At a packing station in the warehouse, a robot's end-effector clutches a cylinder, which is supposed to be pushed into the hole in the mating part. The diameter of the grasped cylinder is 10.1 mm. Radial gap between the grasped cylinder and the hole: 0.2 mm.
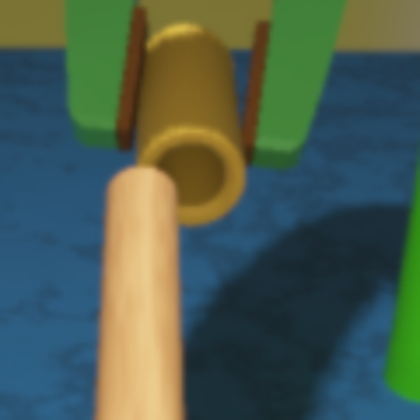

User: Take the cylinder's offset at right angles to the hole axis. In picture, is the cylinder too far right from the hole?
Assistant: No
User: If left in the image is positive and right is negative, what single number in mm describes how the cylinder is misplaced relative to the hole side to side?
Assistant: +7 mm
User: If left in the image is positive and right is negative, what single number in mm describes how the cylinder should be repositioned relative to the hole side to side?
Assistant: -7 mm
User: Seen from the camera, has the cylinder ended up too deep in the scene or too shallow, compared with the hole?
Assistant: Too shallow
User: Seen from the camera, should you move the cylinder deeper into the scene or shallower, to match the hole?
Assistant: Deeper
